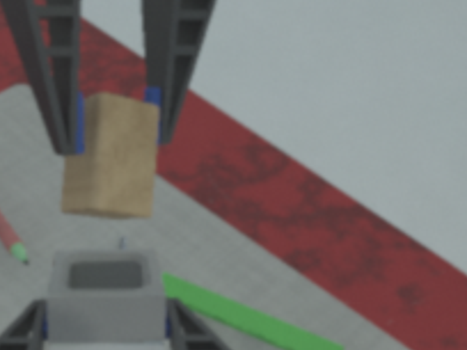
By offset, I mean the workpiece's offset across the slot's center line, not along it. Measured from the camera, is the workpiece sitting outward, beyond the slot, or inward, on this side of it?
Outward
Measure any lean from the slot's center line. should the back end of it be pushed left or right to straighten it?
left
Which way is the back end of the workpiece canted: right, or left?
It's canted right.
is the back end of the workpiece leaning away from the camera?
yes
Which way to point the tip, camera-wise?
Away from the camera.
